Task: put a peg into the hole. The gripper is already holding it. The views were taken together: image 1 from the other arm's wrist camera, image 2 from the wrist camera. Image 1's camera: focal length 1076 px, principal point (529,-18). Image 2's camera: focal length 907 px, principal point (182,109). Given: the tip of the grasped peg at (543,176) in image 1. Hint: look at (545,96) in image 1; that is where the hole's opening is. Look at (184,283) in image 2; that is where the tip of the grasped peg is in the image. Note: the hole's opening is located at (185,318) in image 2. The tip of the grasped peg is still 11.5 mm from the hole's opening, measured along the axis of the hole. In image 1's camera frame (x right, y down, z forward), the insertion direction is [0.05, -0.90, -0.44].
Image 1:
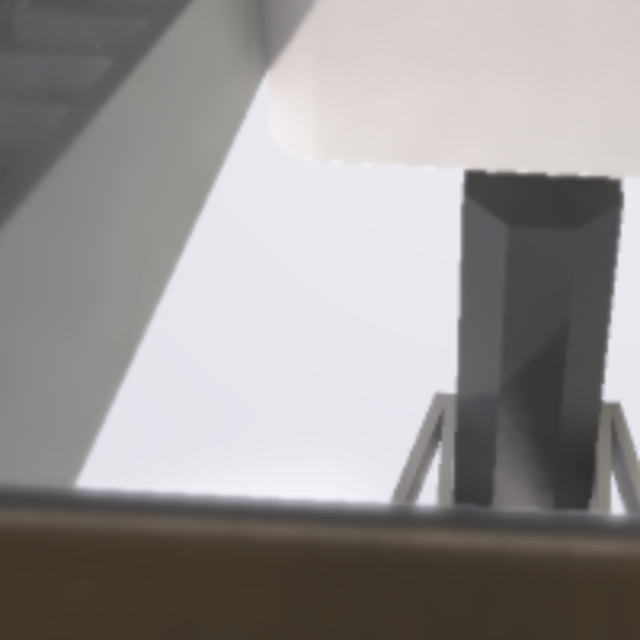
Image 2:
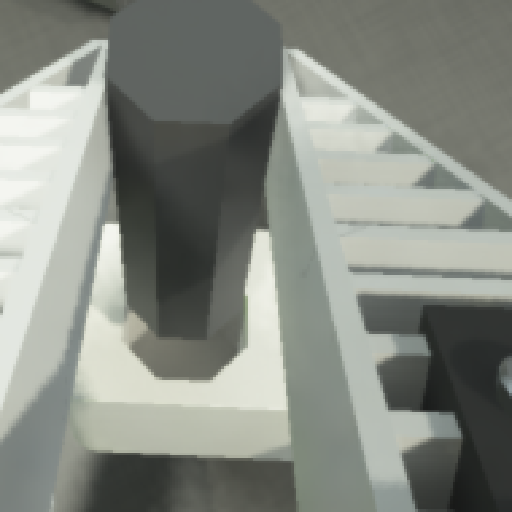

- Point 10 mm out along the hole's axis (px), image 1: (539,172)
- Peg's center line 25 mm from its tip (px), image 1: (531,342)
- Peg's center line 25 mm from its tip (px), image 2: (188,207)
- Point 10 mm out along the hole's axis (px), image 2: (186,294)
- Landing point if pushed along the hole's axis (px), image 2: (183,311)
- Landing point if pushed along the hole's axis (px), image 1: (549,89)
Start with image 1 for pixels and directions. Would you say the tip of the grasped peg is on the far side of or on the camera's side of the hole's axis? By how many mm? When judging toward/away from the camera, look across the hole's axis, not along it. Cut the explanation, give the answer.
1.3 mm to the far side
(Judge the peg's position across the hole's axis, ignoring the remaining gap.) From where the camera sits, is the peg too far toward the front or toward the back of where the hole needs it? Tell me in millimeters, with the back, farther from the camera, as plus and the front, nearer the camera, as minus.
+1.3 mm
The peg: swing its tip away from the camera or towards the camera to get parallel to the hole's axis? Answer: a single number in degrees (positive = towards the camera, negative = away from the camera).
0
